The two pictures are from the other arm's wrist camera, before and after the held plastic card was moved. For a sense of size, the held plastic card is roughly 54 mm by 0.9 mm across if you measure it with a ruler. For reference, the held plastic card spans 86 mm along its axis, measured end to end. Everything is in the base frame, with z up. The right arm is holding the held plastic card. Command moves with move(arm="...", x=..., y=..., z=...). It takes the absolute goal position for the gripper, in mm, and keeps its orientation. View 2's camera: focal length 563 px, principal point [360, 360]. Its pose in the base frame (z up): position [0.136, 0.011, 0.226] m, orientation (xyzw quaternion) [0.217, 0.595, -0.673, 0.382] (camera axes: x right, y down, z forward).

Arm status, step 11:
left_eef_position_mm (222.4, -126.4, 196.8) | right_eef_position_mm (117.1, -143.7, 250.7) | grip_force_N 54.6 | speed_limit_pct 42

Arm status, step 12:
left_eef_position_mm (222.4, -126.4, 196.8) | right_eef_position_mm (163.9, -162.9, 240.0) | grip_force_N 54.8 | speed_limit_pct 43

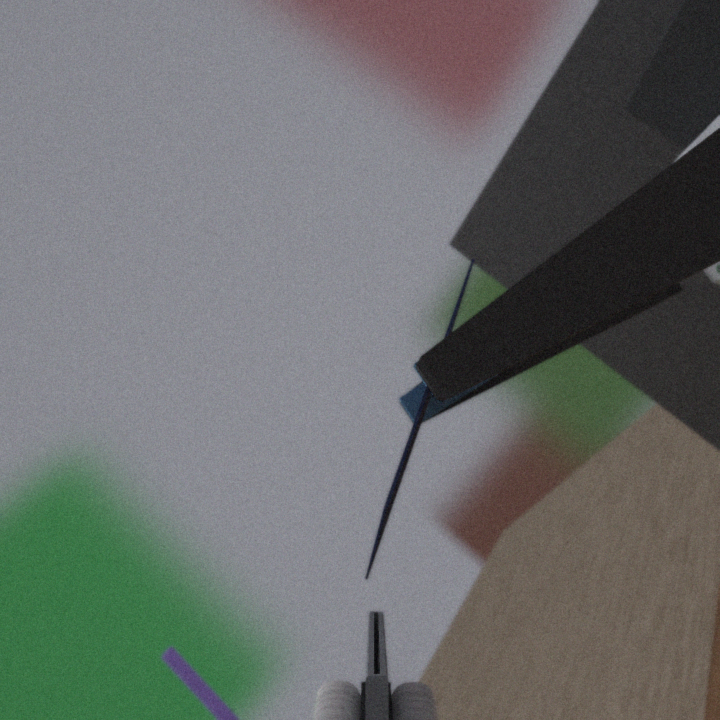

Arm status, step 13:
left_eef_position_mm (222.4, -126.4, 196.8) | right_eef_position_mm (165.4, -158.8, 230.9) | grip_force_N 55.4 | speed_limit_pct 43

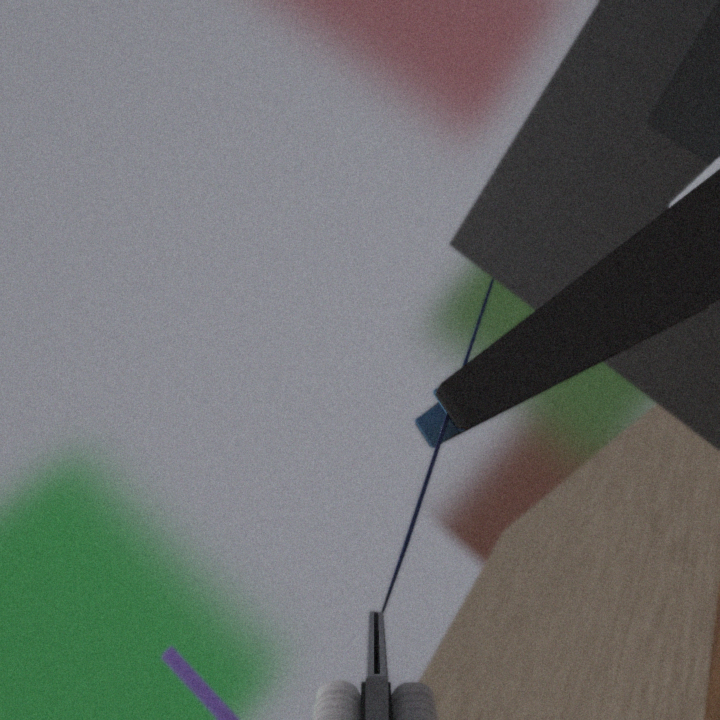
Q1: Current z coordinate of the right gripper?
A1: 230.9 mm
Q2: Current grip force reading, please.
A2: 55.4 N
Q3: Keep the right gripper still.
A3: move(arm="right", x=165.4, y=-158.8, z=230.9)
